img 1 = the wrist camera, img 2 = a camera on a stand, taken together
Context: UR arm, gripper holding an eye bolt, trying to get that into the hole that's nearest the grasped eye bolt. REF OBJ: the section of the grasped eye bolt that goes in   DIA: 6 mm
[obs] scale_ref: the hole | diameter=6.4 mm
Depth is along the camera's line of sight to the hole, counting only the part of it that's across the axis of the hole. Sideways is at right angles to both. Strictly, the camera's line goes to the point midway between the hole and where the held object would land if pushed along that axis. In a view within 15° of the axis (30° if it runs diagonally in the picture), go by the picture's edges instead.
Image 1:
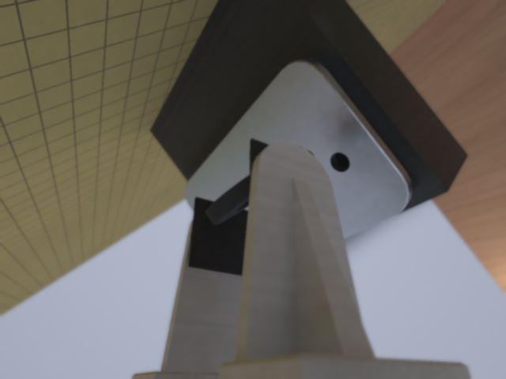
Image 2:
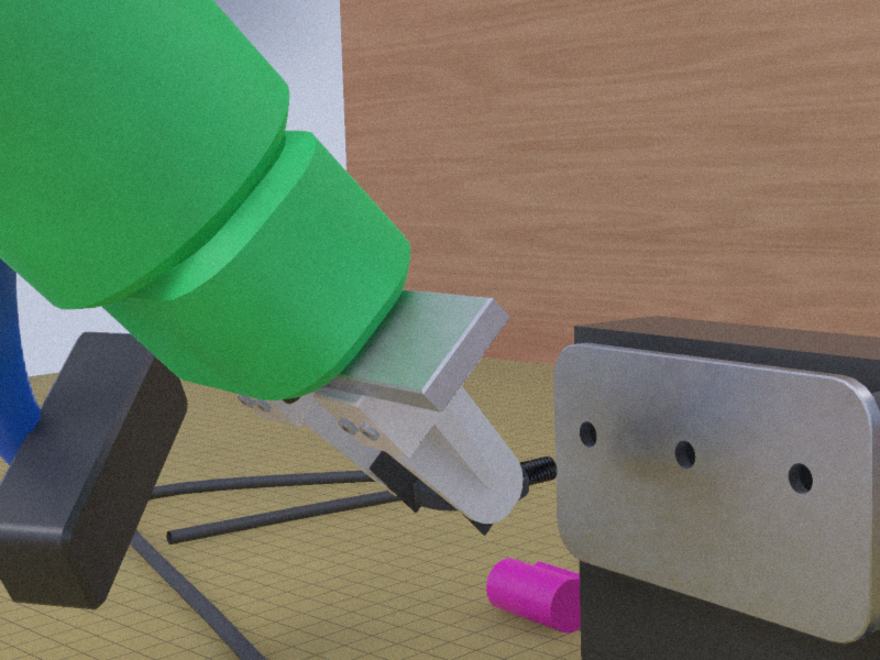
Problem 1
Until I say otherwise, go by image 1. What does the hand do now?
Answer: Tilt the eye bolt's back end 3.4 degrees down in the image and 4.5 degrees away from the camera, pivoting on its tip. Shift the eye bolt 6.4 mm down in the image. Then guide it straight in.
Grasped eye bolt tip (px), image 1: [306, 159]
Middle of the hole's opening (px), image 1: [339, 162]
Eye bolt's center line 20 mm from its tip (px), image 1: [264, 183]
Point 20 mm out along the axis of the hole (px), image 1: [305, 190]
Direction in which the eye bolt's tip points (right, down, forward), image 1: [0.61, -0.34, 0.72]
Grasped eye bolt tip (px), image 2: [550, 467]
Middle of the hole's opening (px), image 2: [588, 434]
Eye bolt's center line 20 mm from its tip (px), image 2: [479, 484]
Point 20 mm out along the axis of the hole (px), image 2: [523, 446]
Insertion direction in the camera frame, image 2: [0.82, -0.09, 0.57]
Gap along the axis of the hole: 11.8 mm
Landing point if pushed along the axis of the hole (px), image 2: [588, 460]
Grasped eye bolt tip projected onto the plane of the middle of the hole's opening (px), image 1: [326, 145]
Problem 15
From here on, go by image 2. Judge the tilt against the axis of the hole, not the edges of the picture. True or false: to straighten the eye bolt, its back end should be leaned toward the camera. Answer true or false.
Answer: true
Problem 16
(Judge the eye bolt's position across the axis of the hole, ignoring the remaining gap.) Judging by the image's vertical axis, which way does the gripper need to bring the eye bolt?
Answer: Up
